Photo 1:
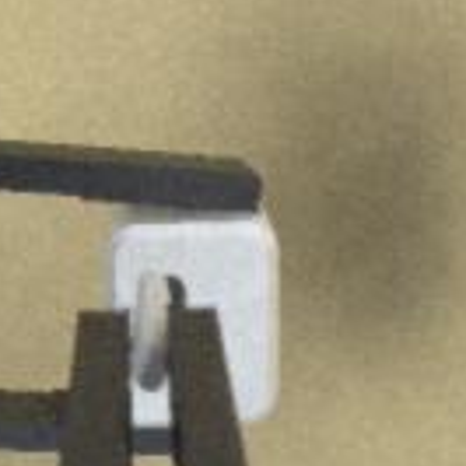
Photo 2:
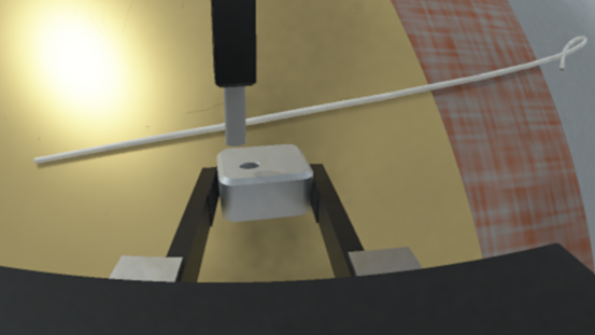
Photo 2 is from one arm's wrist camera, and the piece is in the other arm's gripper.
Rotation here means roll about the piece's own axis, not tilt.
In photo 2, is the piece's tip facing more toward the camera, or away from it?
away

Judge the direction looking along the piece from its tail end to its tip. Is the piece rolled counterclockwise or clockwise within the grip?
counterclockwise

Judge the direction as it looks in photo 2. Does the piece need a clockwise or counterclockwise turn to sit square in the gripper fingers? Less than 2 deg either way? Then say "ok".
clockwise

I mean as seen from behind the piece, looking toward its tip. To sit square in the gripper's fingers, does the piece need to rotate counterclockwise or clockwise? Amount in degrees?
clockwise, 8 deg
